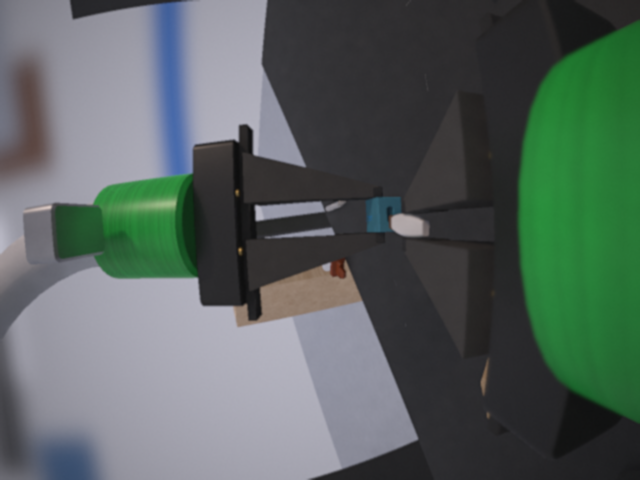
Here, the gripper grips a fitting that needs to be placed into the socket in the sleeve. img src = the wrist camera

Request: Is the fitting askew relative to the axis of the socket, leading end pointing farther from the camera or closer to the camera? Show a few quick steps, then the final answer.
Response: If it were straight, the fitting would be seen about 22° from end-on
It's seen about 17° from end-on
Its tail end leans 22 - 17 = 5° closer to the camera, so its leading end points farther from the camera
So: farther
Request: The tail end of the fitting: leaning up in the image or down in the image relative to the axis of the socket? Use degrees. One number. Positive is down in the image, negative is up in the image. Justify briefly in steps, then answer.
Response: Leading end at (391, 222)
50 mm back along its center line: (424, 228)
If it were straight, that would be at (433, 219)
The difference has a component of 7.4 px down in the image
At about 2.35 px/mm, that's 7.4 / 2.35 = 3.1 mm
Its tail end leans asin(3.1 / 50) = 4° that way, so its leading end points up in the image
So: 4
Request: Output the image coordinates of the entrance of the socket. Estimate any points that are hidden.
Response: (390, 214)
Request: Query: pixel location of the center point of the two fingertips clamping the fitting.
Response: (410, 225)
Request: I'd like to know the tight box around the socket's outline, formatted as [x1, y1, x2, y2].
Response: [387, 206, 393, 222]
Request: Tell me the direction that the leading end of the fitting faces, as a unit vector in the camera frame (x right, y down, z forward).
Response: [-0.08, -0.10, 0.99]
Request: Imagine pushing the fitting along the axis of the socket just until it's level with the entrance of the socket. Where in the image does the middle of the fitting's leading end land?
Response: (390, 222)
